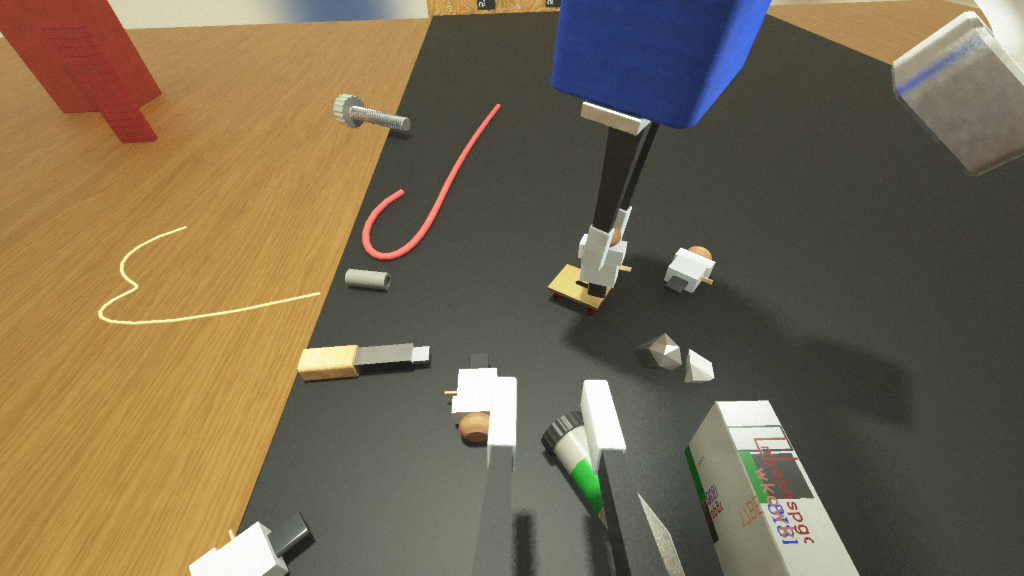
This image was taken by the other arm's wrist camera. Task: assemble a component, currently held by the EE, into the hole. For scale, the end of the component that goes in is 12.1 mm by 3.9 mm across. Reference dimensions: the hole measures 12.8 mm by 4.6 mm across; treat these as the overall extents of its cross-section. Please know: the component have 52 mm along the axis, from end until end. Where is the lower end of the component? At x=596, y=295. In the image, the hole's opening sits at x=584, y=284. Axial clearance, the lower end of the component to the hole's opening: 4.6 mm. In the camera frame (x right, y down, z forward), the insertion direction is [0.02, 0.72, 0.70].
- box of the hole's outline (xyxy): [575, 280, 592, 289]
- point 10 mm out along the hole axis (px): x=585, y=274
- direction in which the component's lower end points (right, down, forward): [0.02, 0.78, 0.63]
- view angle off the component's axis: 50.9 deg
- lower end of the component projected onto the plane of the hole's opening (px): x=595, y=299

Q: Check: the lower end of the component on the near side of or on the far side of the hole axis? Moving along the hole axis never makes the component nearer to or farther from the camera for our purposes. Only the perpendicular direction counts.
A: near side

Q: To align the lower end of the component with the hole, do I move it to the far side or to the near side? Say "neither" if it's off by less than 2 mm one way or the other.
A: far side

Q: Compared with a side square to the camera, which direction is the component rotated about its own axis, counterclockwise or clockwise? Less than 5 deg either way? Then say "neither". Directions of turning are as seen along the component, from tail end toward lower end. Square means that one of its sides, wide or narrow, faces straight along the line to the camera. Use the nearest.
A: clockwise

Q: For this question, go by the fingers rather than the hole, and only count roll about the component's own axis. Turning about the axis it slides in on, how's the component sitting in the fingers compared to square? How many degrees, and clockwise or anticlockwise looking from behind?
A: 10.9 degrees anticlockwise

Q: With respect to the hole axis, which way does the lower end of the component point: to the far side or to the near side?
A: near side

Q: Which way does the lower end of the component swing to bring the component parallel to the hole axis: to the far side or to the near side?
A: far side

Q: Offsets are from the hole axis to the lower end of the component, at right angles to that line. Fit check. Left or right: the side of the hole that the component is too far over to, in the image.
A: Right

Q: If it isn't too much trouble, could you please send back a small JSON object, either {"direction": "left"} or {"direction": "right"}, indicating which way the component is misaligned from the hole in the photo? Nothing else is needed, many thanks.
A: {"direction": "right"}

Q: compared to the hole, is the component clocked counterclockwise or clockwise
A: counterclockwise

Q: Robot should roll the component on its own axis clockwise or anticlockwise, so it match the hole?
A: clockwise
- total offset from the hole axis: 16 mm
